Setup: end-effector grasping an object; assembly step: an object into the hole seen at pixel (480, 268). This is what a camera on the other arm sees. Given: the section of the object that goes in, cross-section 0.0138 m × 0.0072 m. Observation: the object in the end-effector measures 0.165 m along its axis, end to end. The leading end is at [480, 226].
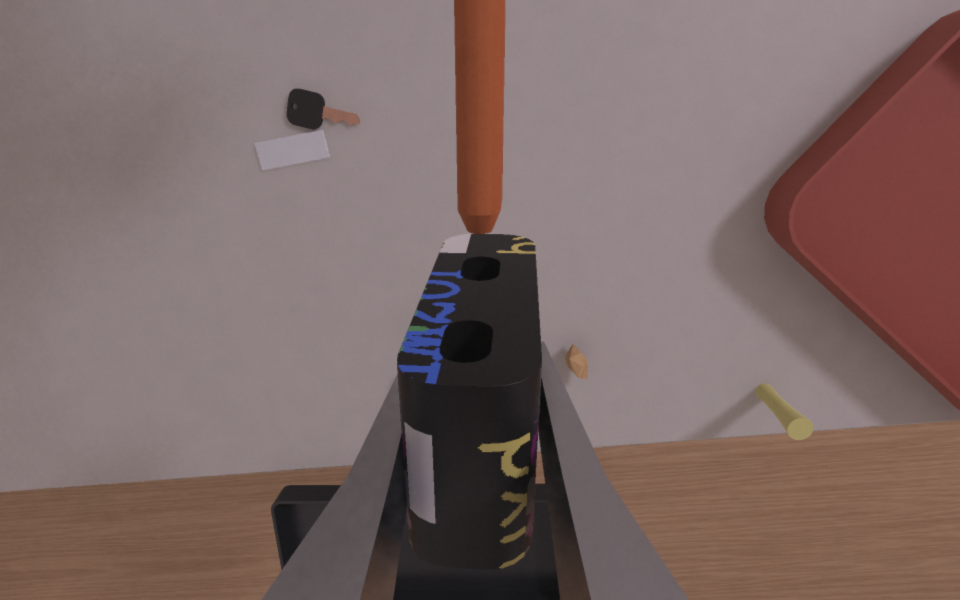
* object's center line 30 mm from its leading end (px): [480, 36]
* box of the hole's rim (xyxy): [460, 256, 500, 280]
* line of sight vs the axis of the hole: 69°
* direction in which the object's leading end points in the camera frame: [0.00, 0.91, 0.42]
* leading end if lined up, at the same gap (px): [481, 191]
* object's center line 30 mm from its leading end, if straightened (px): [481, 36]
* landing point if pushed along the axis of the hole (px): [480, 317]
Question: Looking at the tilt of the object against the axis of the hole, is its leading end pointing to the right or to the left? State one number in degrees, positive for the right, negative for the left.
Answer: 0
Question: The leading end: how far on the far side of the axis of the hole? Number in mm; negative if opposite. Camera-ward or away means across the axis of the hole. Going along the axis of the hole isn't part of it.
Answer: -25.8
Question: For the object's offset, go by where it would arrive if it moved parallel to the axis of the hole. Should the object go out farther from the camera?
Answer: Yes
